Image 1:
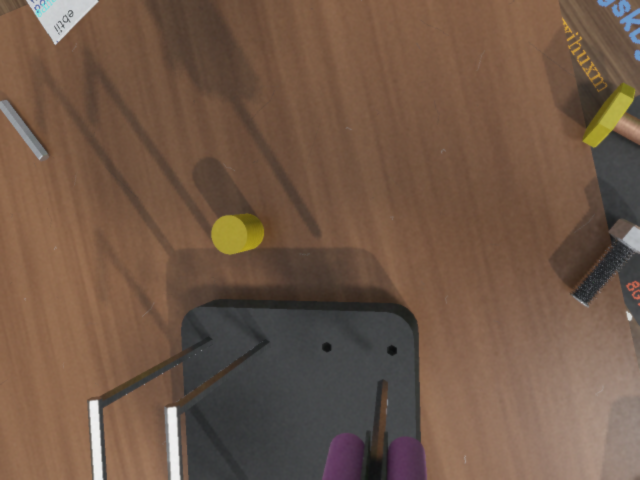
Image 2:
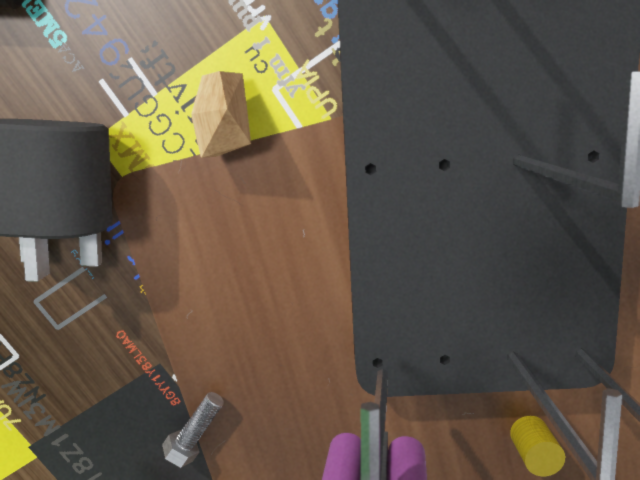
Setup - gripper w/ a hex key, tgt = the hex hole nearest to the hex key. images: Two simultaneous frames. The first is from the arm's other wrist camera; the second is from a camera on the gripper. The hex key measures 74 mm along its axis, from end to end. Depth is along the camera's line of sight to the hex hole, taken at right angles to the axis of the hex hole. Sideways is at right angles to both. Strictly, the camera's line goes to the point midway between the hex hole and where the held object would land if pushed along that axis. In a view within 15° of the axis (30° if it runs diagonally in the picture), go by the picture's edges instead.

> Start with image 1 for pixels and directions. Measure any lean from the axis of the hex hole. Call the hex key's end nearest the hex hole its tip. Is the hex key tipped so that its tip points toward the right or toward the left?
Its tip points toward the left.
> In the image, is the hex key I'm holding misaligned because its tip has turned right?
No
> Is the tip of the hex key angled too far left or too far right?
Too far left
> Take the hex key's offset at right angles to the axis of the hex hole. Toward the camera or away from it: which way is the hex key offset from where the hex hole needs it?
Away
